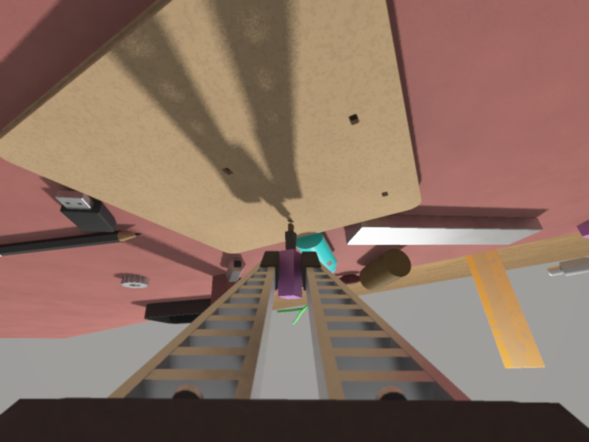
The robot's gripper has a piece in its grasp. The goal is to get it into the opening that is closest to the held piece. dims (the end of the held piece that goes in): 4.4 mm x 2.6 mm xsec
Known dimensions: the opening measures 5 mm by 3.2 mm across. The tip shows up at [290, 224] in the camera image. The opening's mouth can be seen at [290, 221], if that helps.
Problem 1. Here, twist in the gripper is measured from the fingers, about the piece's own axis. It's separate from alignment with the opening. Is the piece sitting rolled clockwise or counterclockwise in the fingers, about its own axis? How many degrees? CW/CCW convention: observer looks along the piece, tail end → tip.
Can't tell exactly from this view: probably between 9° counterclockwise and 76° counterclockwise. A closer look or another angle would help.
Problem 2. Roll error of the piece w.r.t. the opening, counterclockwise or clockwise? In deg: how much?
Hard to tell from this view: probably between 12° clockwise and 56° counterclockwise. I'd look again from closer, or from another side.
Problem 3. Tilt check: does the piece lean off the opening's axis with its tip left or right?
right
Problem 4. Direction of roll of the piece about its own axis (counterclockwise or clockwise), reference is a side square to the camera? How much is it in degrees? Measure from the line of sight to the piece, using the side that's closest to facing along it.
Can't tell exactly from this view: probably between 7° counterclockwise and 74° counterclockwise. I'd look again from closer, or from another side.
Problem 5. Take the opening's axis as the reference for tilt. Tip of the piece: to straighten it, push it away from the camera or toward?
Away
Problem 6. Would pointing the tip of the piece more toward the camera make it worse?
Yes
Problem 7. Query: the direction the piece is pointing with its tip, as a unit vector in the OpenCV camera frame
[0.01, -0.92, 0.39]
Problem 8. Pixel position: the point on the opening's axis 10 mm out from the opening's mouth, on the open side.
[291, 235]
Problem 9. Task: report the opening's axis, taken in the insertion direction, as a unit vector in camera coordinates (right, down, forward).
[-0.06, -0.90, 0.44]
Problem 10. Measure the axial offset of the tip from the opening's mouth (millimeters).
2.3 mm
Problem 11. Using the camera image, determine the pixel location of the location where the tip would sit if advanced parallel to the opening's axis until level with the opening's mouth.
[290, 221]
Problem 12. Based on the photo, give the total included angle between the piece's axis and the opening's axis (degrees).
5°
